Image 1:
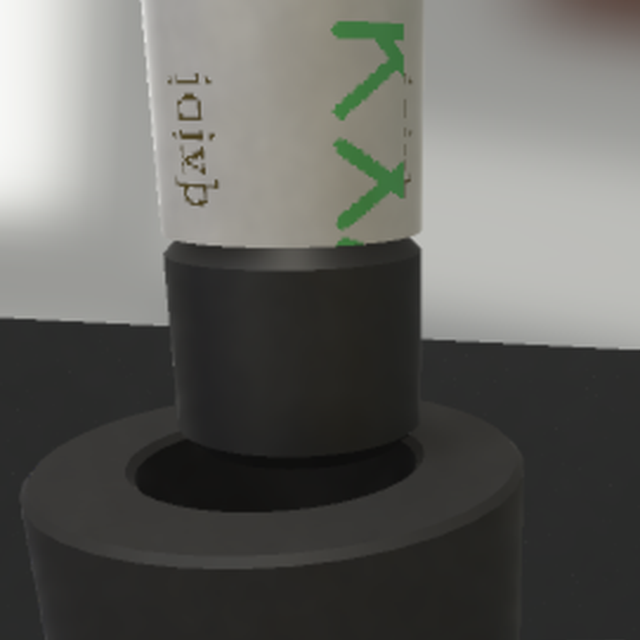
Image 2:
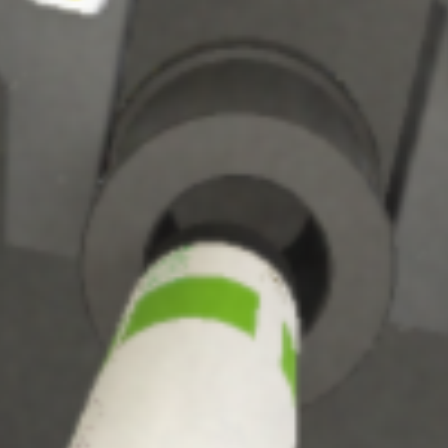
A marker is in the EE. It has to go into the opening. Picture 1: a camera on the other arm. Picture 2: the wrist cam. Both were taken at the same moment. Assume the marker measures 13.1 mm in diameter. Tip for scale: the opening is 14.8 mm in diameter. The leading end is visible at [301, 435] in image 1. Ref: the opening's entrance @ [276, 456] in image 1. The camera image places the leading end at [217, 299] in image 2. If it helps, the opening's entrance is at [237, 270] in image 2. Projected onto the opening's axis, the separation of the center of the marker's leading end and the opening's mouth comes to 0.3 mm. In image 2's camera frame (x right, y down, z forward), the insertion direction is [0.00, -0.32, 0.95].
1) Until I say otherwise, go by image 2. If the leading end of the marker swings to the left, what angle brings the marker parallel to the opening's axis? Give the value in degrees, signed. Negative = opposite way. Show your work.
Leading end at [217, 299]
30 mm back along its center line: [198, 391]
If it were straight, that would be at [210, 392]
The difference has a component of 11.7 px to the left
At about 14.9 px/mm, that's 11.7 / 14.9 = 0.8 mm
Its tail end leans asin(0.8 / 30) = 2° that way, so its leading end points to the right
=> 2

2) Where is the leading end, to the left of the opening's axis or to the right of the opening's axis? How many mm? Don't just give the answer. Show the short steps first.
Leading end at [217, 299], opening at [237, 270]
Gap along the axis ≈ 0.3 mm
Pushed straight in, it lands at [217, 298]
Its miss has a component of 19.9 px to the left
Scale that way ≈ 12.27 px/mm
Offset = 19.9 / 12.27 = 1.6 mm
=> Left, 1.6 mm

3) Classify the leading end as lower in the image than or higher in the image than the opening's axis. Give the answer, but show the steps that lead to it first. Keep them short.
Leading end at [217, 299], opening at [237, 270]
Gap along the axis ≈ 0.3 mm
Pushed straight in, it lands at [217, 298]
Its miss has a component of 27.7 px toward the bottom of the picture
Scale that way ≈ 12.12 px/mm
Offset = 27.7 / 12.12 = 2.3 mm
=> Lower
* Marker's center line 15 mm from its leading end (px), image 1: [289, 143]
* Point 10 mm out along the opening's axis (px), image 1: [261, 262]
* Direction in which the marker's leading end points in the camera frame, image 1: [0.00, 0.92, 0.40]
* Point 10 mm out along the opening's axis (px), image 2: [236, 296]
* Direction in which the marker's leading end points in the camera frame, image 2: [0.03, -0.32, 0.95]
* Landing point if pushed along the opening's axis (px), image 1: [301, 440]

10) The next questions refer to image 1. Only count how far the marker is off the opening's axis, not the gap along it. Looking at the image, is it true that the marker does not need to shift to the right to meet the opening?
Yes
